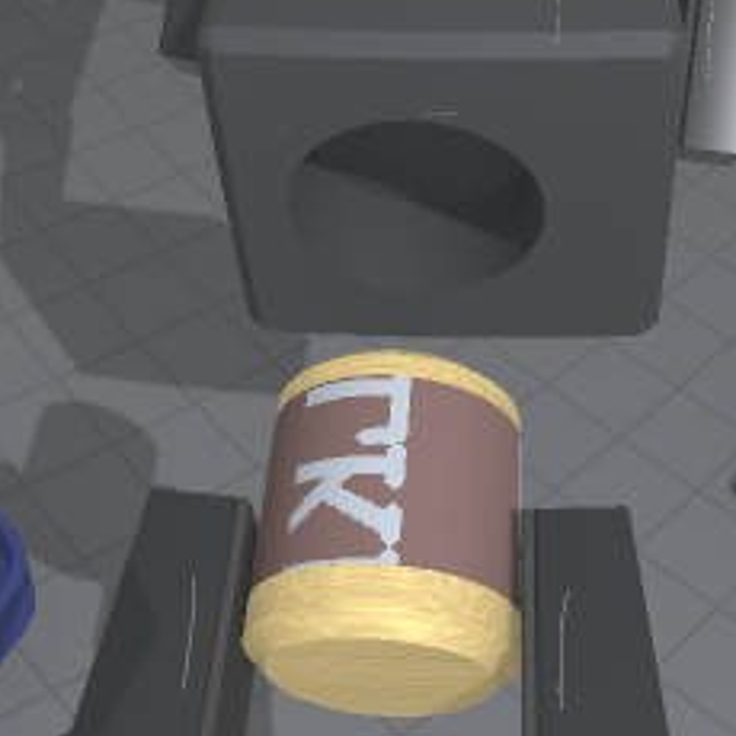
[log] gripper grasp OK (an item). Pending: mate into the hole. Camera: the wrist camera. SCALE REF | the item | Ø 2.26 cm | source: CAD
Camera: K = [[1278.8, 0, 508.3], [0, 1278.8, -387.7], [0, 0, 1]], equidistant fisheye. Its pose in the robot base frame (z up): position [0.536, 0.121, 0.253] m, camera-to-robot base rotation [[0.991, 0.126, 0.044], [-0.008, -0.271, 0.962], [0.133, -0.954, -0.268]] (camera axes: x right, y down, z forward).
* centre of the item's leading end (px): x=400, y=404
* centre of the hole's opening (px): x=415, y=212
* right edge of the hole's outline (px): x=544, y=221
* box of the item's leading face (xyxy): [302, 349, 498, 453]
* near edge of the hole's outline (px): x=422, y=121
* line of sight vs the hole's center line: 47.4°
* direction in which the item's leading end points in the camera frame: [0.00, -0.35, 0.94]
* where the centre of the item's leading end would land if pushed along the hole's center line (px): x=415, y=212
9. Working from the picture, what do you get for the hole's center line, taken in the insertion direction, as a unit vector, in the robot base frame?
[0.00, 1.00, 0.08]
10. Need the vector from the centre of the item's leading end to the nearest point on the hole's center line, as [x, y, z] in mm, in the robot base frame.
[0.0, 0.0, 0.0]
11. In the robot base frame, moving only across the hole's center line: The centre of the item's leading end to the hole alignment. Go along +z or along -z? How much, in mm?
0.0 mm
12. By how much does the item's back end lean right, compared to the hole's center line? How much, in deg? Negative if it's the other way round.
0.0
